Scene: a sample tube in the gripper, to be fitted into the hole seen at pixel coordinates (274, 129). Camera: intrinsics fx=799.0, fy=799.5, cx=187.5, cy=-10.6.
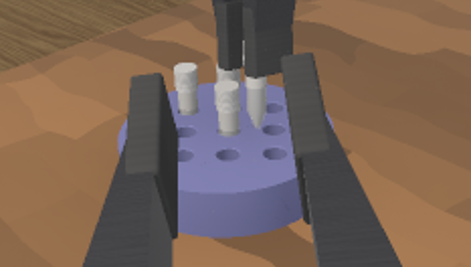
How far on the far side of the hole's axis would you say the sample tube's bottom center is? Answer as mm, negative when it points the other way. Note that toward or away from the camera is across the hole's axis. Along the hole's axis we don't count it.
-1.5

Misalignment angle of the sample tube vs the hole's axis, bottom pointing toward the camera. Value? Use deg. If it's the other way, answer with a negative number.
12

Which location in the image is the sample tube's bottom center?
(257, 128)

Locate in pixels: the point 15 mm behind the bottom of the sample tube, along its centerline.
(256, 92)

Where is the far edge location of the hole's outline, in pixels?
(273, 123)

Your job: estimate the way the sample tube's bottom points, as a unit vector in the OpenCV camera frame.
[0.05, 0.99, 0.15]

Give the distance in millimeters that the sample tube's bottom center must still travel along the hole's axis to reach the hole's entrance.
1.6 mm

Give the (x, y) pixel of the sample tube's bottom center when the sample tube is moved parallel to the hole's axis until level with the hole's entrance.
(257, 131)

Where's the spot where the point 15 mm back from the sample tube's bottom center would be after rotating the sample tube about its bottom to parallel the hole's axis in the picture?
(256, 95)
